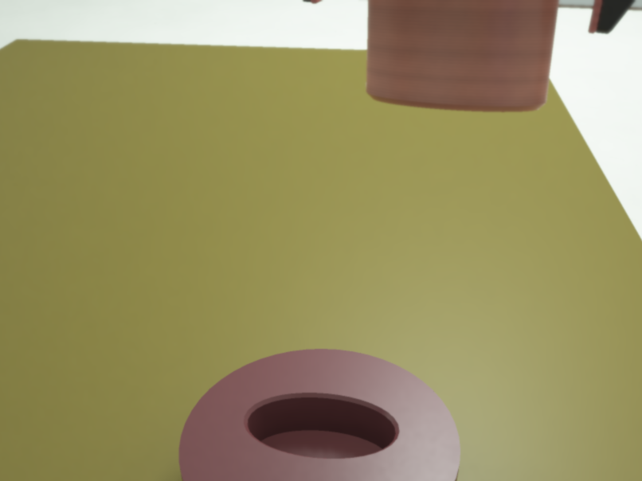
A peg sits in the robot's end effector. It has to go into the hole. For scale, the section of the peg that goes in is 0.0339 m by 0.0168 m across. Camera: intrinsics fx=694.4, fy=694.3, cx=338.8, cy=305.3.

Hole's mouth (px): [321, 423]
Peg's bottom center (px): [452, 103]
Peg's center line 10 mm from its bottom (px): [456, 46]
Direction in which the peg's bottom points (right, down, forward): [0.00, 0.90, 0.44]
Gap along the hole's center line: 84.7 mm
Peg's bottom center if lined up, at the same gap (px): [318, 99]
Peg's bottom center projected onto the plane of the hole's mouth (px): [417, 427]

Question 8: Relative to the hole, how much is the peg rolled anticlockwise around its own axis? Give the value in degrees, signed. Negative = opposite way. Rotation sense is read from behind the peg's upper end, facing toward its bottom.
-16

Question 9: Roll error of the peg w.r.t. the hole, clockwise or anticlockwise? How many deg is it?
16° clockwise

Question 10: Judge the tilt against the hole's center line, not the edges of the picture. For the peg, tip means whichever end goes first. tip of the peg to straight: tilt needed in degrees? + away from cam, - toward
+9°

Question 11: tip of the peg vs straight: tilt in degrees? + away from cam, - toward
-9°

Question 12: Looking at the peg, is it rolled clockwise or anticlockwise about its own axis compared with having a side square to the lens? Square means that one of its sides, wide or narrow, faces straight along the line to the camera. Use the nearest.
Clockwise

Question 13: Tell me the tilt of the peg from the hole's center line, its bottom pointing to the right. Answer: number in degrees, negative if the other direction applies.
+1
